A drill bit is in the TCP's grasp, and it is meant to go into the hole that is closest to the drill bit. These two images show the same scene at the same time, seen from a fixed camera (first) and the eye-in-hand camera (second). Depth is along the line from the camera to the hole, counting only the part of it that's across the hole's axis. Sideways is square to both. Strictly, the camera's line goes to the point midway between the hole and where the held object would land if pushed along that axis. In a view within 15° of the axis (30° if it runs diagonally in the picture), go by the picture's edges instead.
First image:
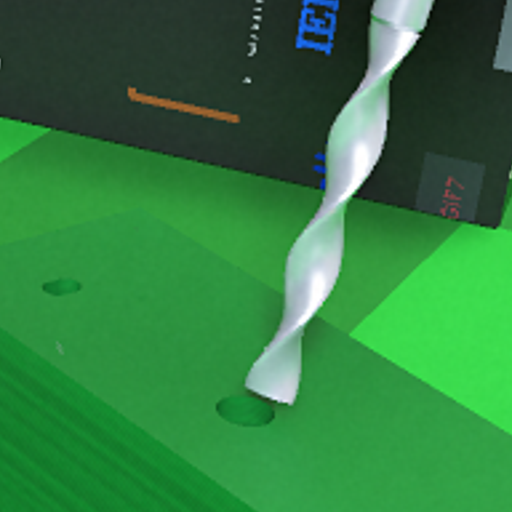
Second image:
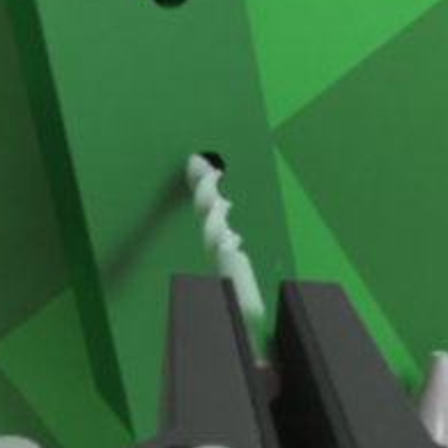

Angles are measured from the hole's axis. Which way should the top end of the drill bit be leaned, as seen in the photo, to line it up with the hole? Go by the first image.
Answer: Left
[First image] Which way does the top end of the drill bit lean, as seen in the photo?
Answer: Right
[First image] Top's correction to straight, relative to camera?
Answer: 14° toward the camera.
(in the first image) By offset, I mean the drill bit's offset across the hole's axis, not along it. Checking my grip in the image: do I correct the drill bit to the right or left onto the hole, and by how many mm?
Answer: Left, 1.9 mm
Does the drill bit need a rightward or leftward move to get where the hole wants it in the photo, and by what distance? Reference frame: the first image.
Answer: Leftward, 1.9 mm
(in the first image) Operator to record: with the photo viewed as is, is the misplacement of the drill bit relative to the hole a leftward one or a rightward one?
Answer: Rightward
